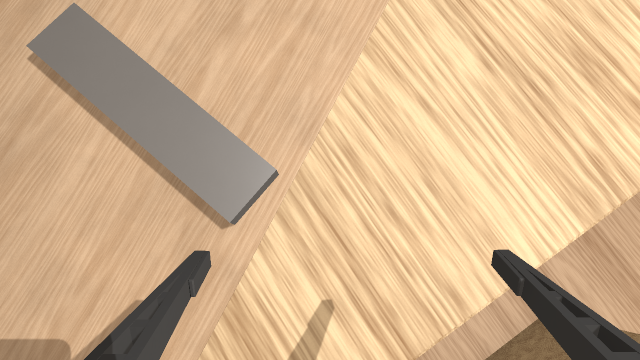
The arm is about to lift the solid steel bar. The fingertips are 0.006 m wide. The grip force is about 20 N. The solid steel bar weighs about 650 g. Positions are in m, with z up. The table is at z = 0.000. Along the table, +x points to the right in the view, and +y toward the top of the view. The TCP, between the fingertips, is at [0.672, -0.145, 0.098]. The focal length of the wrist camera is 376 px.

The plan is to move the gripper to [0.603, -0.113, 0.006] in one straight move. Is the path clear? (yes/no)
yes
